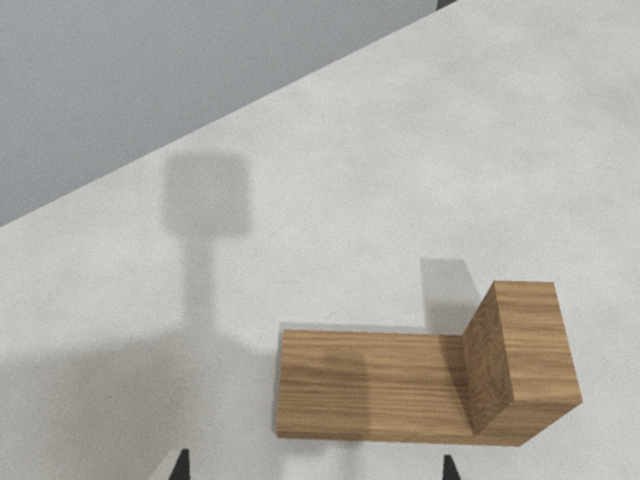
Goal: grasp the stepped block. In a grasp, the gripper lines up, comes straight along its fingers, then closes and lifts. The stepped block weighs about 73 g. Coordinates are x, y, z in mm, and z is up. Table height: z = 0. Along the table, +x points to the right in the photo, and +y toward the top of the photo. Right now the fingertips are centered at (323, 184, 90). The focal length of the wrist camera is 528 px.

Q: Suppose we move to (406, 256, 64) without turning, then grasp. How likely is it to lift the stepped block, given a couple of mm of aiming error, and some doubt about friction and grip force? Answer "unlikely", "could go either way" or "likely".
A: likely

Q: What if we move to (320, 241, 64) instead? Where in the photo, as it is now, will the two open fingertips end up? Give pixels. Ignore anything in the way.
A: (217, 316) and (401, 320)
